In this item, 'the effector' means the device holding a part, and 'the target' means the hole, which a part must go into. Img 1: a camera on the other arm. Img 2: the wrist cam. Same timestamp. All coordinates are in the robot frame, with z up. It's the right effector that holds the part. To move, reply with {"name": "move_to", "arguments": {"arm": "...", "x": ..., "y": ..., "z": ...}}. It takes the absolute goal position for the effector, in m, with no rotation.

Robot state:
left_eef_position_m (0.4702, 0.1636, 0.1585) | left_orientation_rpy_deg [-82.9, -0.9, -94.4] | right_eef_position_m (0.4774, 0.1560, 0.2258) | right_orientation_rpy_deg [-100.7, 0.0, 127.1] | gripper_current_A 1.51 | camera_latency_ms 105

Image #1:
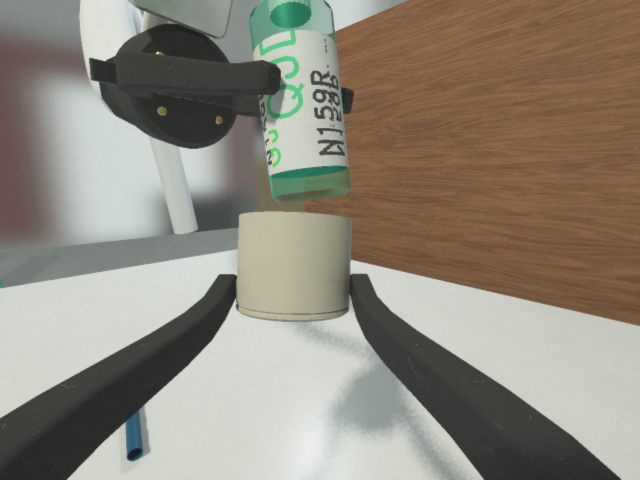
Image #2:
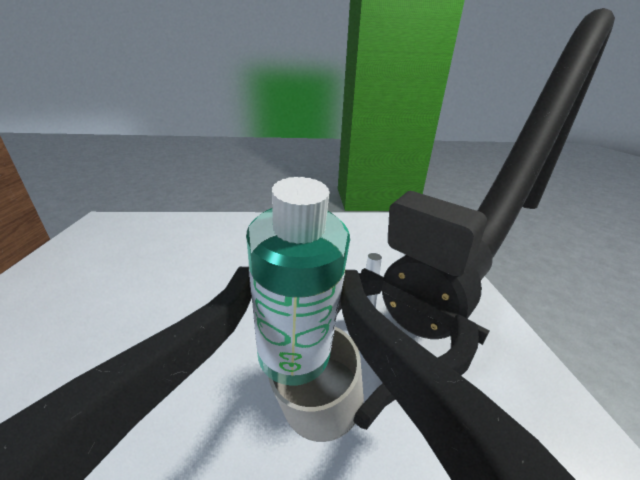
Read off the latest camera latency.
105 ms
